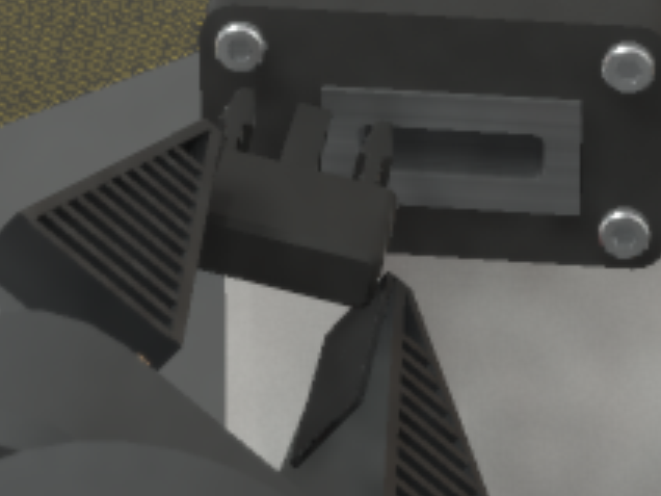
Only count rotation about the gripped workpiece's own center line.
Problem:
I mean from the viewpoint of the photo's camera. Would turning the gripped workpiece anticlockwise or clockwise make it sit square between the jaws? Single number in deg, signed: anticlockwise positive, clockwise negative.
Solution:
-29
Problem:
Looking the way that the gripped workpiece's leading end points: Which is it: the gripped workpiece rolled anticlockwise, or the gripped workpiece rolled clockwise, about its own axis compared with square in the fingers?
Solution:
Anticlockwise
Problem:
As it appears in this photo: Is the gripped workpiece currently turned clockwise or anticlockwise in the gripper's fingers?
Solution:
Anticlockwise
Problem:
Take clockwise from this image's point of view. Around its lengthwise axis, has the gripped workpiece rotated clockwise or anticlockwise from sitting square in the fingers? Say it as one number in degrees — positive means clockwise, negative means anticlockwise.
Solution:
-29
